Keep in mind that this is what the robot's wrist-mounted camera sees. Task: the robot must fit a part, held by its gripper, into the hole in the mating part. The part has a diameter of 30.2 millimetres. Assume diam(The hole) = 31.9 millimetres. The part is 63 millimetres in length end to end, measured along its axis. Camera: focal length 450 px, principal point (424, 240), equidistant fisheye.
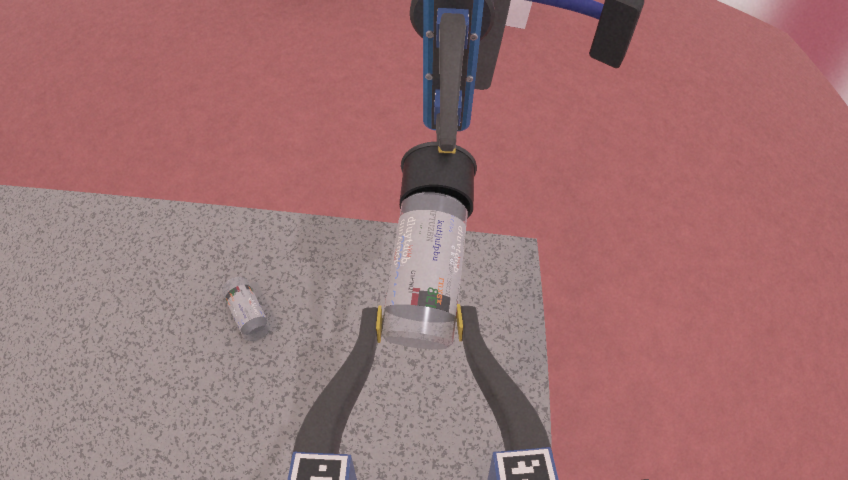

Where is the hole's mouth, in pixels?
(436, 207)
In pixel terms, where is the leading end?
(434, 206)
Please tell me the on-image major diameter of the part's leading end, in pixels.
57
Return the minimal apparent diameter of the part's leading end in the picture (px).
25
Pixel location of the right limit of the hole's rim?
(470, 209)
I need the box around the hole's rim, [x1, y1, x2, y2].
[402, 186, 470, 225]
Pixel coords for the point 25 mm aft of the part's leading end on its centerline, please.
(427, 257)
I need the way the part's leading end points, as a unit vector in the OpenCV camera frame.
[0.13, -0.92, 0.37]
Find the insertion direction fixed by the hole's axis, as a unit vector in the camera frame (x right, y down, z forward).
[0.06, -0.87, 0.50]
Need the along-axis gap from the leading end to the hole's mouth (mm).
2.2
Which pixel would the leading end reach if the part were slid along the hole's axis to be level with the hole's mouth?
(435, 202)
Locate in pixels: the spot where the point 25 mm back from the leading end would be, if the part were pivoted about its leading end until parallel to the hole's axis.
(431, 254)
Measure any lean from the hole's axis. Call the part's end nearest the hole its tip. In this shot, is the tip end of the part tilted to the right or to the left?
It's tilted to the right.
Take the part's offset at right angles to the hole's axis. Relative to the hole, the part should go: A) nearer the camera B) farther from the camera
B
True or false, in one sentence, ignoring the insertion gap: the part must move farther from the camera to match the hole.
True, it must move farther from the camera.
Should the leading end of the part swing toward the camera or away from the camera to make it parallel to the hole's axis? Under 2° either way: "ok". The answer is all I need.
Away
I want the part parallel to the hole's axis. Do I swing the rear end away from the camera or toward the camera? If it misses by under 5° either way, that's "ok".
Toward
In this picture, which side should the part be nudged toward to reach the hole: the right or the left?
It should be nudged toward the right.
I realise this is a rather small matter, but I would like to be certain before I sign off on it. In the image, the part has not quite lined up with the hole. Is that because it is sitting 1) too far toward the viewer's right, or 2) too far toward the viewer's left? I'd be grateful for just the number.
2
